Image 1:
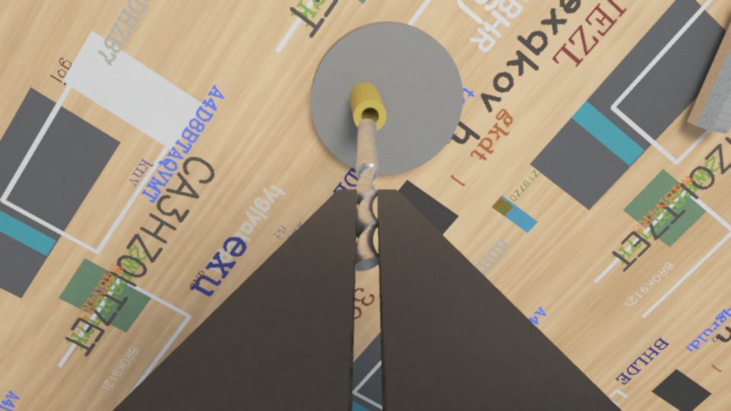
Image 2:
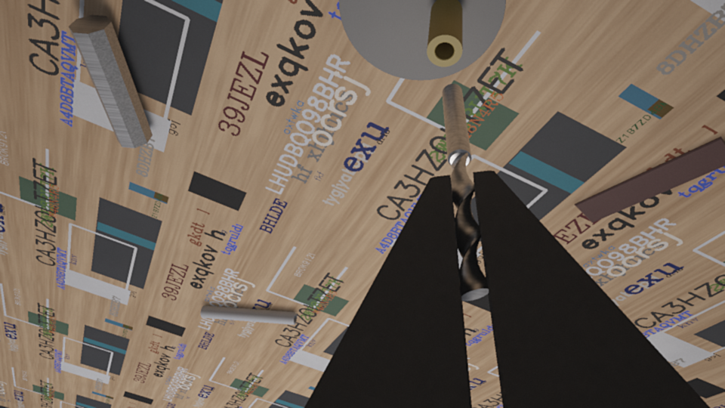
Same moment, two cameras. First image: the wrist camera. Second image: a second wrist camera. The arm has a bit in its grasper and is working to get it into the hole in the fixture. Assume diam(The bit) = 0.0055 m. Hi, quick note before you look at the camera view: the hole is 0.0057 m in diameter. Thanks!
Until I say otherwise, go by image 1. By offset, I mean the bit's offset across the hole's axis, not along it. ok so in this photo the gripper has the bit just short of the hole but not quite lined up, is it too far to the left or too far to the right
too far to the left

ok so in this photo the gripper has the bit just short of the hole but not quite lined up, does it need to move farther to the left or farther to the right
farther to the right

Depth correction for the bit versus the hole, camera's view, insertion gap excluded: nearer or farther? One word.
farther

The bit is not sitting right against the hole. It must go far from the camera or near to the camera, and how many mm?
Far from the camera, by 2.6 mm.

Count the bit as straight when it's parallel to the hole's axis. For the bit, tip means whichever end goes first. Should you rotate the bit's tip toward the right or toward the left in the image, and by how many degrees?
Toward the left, 6°

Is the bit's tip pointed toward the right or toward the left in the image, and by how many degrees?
Toward the right, 6°

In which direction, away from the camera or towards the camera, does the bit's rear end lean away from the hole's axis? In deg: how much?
3° away
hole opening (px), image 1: [370, 116]
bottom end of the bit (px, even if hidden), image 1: [367, 126]
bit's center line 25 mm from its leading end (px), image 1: [367, 162]
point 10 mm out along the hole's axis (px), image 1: [372, 125]
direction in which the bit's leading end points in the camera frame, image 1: [0.00, -0.47, 0.88]
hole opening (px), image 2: [444, 51]
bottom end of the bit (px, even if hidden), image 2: [452, 91]
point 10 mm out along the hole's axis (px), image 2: [443, 69]
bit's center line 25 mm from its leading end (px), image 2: [457, 142]
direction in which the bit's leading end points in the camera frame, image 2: [0.07, -0.66, 0.75]
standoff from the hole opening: 18.6 mm
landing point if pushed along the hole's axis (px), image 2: [453, 56]
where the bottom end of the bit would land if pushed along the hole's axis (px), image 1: [362, 110]

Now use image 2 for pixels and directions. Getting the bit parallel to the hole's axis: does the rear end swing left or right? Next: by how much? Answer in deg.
4° left

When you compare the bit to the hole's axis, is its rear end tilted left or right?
right

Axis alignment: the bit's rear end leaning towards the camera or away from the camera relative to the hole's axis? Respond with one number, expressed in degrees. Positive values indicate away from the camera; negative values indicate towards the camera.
-5

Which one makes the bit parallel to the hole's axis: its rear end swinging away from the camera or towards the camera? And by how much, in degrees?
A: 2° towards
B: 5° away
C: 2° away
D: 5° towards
B
